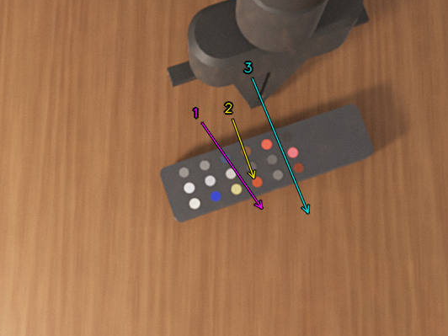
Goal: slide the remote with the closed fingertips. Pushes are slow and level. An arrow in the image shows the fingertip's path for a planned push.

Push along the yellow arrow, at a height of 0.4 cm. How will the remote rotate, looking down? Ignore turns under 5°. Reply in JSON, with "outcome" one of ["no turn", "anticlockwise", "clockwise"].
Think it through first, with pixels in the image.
The push goes from (232, 119) to (253, 178).
In the image, it goes mostly down.
The center of mass is at (266, 163).
The push's line passes left of the center of mass.
Pushing down, left of the center of mass, turns it counterclockwise.
Answer: {"outcome": "anticlockwise"}
